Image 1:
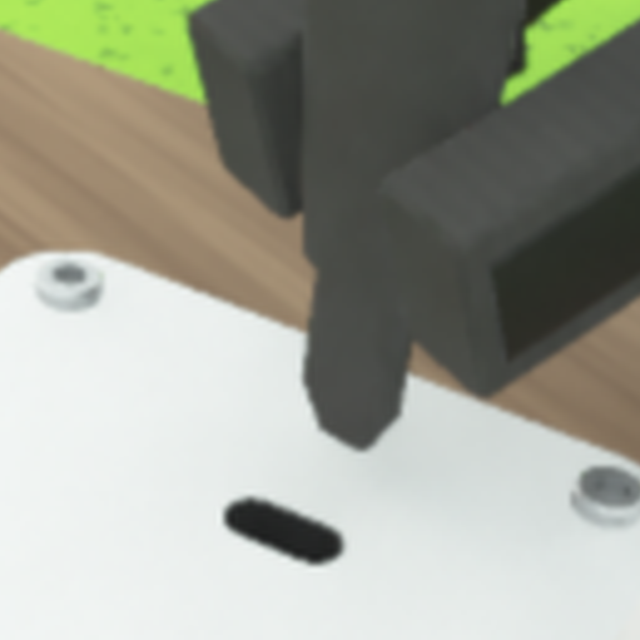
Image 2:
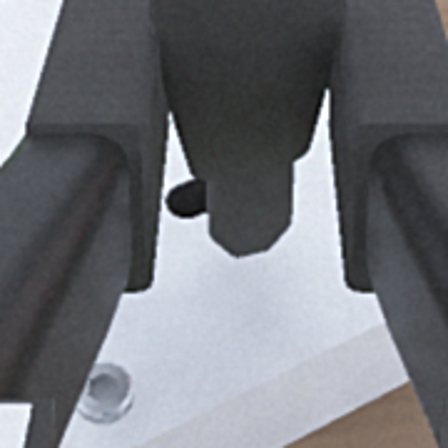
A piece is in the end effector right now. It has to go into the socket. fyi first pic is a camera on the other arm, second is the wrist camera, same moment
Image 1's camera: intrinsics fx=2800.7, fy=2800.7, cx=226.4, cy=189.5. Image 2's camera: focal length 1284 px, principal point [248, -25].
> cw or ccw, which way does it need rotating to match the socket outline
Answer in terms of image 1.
ccw

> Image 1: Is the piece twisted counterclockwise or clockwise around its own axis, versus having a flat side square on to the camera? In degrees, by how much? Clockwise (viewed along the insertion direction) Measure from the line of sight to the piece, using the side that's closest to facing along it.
33° clockwise

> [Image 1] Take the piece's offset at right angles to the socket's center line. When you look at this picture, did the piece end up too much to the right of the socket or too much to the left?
right

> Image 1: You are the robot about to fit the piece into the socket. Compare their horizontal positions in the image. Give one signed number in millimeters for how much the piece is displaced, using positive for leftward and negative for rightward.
-3.3 mm

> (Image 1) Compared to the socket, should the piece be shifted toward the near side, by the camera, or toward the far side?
Toward the near side, 8.5 mm.

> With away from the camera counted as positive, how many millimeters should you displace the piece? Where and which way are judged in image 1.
-8.5 mm

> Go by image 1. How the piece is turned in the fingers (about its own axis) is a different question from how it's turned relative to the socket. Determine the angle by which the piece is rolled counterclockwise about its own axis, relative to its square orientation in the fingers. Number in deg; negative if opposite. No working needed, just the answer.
16
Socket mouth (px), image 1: [283, 530]
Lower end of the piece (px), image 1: [345, 434]
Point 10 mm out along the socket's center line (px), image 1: [298, 417]
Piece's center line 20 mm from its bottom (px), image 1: [379, 201]
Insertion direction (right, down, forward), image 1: [-0.09, 0.82, 0.56]
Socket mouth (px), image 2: [207, 191]
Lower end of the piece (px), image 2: [250, 246]
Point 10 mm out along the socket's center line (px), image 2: [205, 128]
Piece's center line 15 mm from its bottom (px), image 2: [250, 147]
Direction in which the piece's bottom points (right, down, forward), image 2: [0.00, 0.72, 0.69]
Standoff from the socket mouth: 2.3 mm
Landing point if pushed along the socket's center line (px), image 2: [250, 260]
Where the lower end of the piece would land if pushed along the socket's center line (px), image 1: [341, 459]

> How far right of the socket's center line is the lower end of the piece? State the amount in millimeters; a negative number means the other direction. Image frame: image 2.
4.1
